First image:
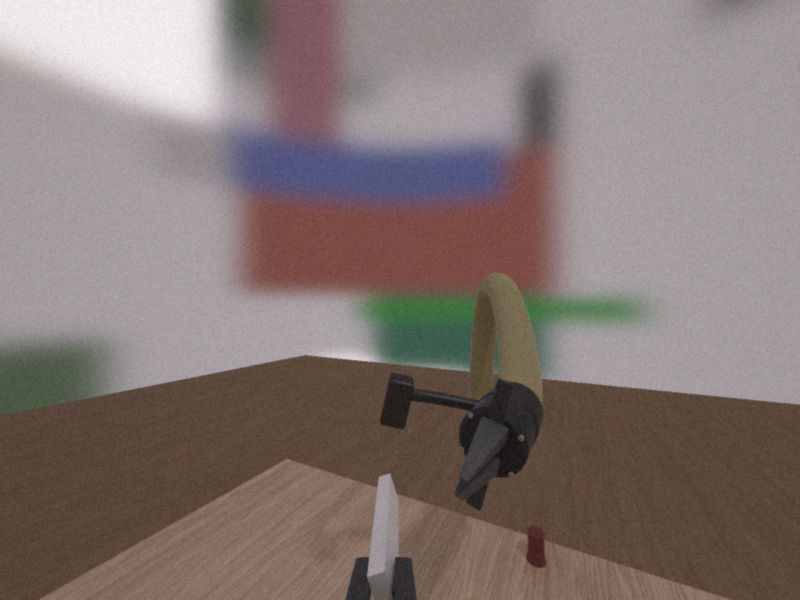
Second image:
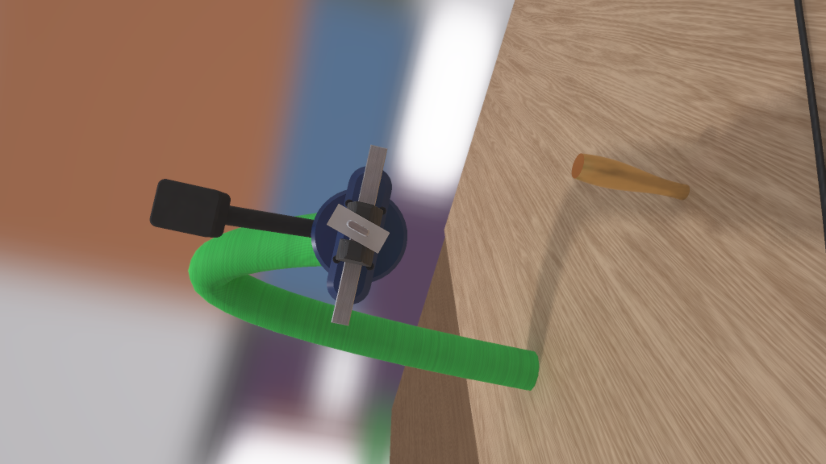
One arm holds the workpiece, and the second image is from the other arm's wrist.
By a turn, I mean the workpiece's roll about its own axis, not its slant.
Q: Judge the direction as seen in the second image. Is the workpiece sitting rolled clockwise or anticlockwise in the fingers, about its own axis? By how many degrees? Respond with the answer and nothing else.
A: 17.3 deg clockwise
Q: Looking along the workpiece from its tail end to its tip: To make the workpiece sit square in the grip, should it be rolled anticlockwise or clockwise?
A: clockwise
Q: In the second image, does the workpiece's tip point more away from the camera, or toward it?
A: toward
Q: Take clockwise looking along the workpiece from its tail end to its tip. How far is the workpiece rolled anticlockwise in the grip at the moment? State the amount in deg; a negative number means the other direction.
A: 17.3
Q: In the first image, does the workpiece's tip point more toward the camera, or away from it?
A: away
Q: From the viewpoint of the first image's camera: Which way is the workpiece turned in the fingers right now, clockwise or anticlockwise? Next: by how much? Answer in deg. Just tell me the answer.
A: 17.3 deg anticlockwise
